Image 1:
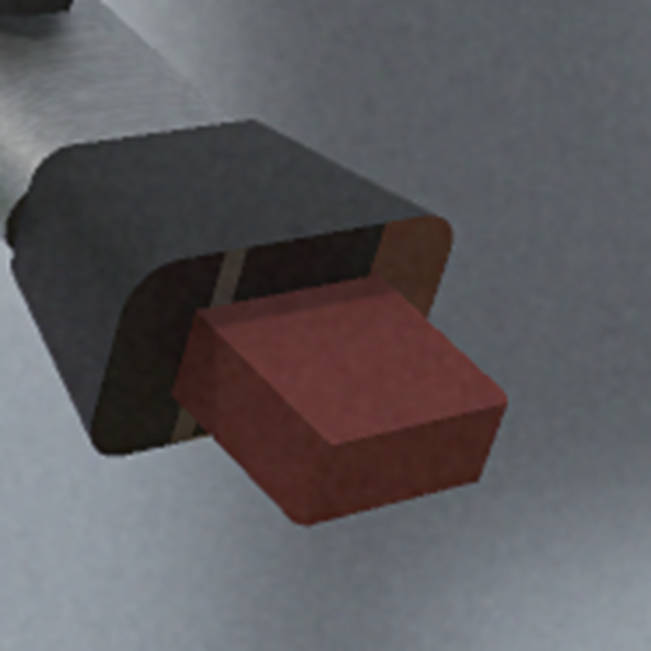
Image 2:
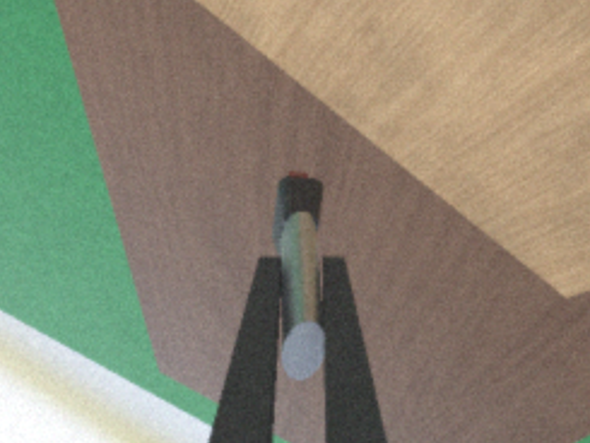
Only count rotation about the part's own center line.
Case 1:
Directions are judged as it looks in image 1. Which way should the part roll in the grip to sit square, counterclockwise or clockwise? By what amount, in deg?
8 degrees clockwise
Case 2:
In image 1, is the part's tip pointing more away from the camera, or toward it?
toward
